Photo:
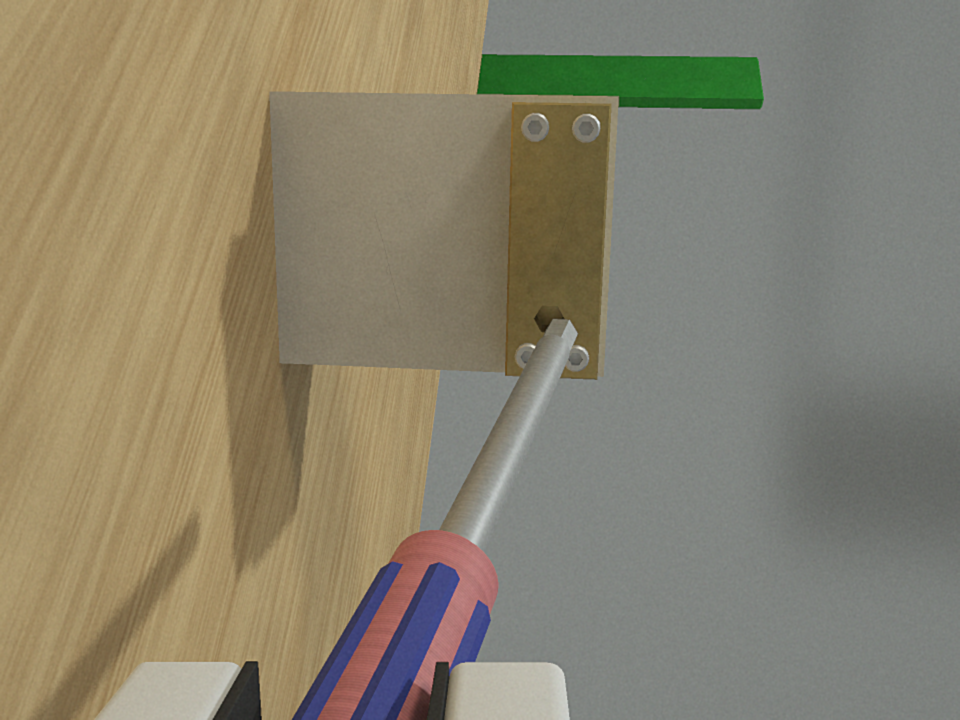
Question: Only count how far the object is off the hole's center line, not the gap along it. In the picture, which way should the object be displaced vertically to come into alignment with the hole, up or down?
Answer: Down

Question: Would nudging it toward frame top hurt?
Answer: Yes

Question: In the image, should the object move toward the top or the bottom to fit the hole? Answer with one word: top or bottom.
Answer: bottom

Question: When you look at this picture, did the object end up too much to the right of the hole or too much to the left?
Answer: right

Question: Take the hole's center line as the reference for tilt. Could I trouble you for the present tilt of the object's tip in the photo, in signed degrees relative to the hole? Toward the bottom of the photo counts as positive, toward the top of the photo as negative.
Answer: -11°

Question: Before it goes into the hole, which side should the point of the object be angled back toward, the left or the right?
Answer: It should be angled back toward the left.

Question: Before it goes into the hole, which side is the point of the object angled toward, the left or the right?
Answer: It's angled toward the right.
